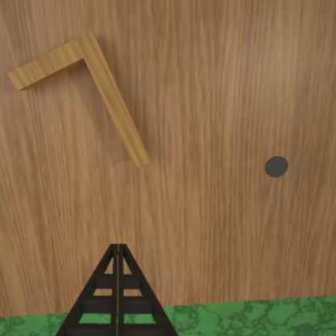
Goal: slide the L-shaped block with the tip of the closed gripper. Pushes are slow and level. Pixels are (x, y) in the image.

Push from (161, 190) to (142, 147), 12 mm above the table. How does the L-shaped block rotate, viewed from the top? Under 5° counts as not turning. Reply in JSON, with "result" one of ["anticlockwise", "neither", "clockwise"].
{"result": "neither"}
